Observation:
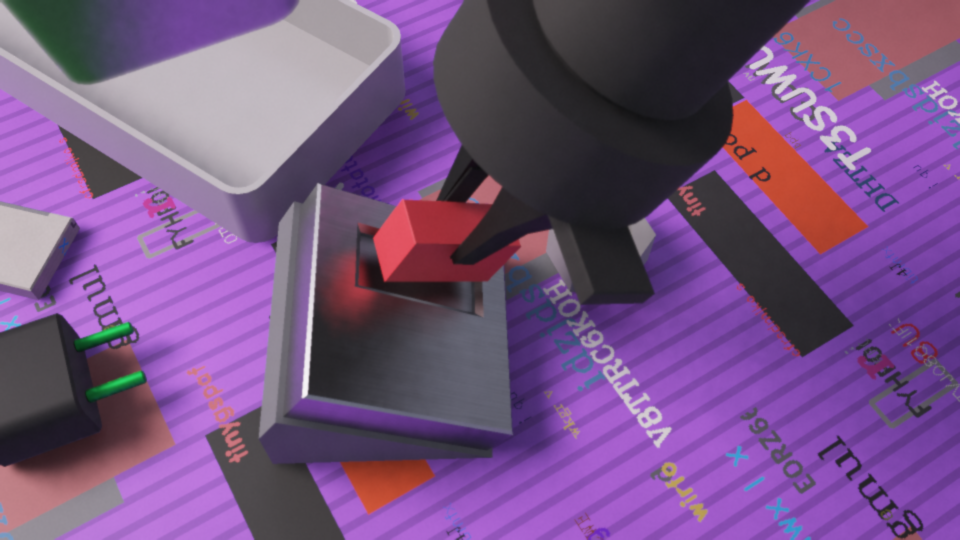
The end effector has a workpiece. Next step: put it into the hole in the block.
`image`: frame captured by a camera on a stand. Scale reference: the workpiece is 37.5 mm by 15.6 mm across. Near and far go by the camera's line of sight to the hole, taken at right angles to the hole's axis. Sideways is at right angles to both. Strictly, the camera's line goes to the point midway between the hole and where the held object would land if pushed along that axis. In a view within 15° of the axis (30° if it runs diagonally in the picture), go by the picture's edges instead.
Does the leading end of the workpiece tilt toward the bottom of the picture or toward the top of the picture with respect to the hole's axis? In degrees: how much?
3 degrees down
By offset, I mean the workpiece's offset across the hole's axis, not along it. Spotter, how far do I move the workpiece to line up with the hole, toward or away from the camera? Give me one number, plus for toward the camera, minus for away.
+3.5 mm
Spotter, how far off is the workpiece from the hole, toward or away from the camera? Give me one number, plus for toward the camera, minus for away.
-3.5 mm
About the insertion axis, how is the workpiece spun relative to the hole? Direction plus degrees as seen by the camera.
CCW 14°
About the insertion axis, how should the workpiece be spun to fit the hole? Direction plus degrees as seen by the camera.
CW 14°
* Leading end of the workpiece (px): [431, 260]
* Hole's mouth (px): [421, 270]
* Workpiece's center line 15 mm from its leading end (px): [452, 235]
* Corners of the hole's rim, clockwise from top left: [363, 229], [476, 260], [478, 310], [360, 282]
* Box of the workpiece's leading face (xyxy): [373, 238, 487, 282]
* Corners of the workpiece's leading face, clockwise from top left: [373, 238], [474, 241], [487, 281], [384, 282]
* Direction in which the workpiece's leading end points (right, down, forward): [-0.48, 0.50, 0.72]
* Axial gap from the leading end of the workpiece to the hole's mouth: 2.9 mm
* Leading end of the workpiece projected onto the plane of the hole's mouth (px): [427, 264]
